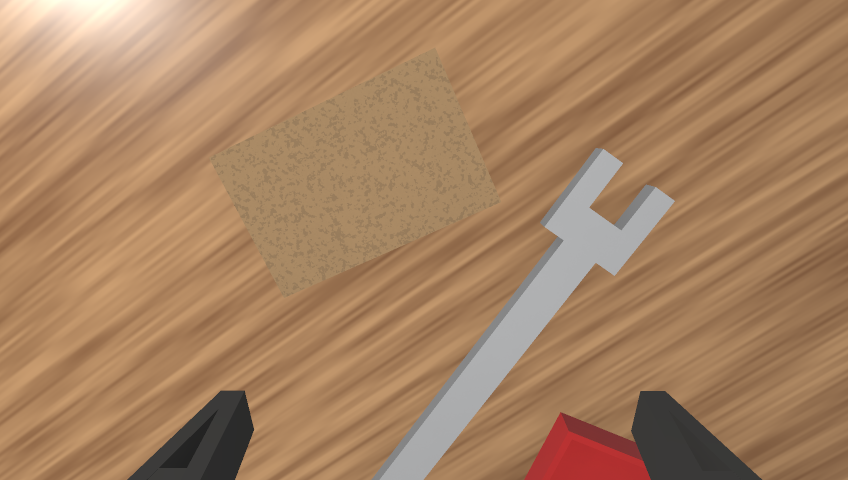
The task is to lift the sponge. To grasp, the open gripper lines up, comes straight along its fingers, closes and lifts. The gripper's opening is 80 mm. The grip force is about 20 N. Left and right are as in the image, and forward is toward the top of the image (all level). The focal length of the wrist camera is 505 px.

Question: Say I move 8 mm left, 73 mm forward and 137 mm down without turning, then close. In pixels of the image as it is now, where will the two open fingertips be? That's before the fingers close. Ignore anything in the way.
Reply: (331, 93) and (512, 90)

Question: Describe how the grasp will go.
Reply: A finger hits the sponge on the way in.

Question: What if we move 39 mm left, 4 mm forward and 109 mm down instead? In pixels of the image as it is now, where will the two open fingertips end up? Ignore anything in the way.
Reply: (252, 260) and (442, 259)

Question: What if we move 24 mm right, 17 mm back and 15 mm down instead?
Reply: (375, 440) and (707, 441)
